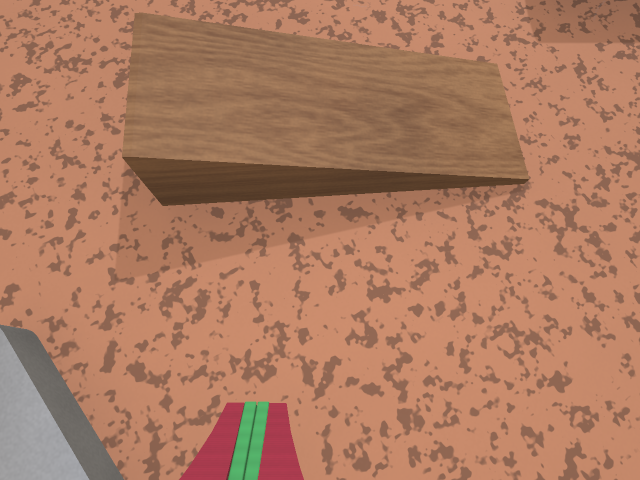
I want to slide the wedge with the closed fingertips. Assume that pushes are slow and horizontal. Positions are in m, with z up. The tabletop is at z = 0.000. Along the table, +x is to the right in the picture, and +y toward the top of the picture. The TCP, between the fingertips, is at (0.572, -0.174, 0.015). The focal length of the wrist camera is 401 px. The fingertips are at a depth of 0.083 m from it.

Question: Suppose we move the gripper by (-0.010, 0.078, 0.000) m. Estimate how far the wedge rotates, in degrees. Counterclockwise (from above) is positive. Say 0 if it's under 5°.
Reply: -20

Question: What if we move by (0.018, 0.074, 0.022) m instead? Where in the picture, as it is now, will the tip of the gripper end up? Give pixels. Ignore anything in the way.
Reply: (347, 52)

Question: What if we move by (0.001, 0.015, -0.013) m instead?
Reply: (272, 346)

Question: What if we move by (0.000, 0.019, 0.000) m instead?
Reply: (262, 324)
